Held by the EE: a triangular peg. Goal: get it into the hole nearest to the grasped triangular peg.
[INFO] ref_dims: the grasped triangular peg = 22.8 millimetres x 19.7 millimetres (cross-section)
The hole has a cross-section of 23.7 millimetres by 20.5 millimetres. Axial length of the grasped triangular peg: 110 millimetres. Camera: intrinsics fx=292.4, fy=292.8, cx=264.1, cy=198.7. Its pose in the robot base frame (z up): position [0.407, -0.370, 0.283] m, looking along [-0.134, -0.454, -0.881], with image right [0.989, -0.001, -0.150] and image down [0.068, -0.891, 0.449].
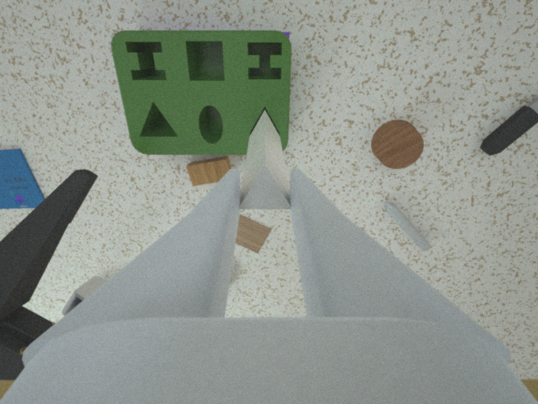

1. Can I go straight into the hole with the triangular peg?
Yes. It's lined up and straight, so slide it straight in.
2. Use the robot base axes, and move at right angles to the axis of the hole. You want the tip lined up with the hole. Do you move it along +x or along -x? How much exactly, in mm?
0.0 mm
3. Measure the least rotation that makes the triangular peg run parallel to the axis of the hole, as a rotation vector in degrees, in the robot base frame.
[-1, 0, 0]
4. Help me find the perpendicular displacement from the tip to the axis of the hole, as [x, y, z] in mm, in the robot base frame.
[0.0, 0.2, 0.0]
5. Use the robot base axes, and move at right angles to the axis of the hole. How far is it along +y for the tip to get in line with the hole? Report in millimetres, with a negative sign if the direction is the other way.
+0.2
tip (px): [264, 128]
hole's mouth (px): [264, 125]
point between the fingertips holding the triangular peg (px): [265, 186]
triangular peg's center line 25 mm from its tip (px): [264, 137]
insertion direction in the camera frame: [0.00, -0.45, 0.89]
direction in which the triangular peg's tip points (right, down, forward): [0.00, -0.46, 0.89]
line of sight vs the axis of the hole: 12.8°
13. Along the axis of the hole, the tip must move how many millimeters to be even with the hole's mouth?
Hard to tell when looking along the axis: about 0 to 16 mm. A side view would help.
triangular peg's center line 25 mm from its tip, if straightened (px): [264, 137]
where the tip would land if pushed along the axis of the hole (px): [264, 125]
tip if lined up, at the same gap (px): [264, 127]
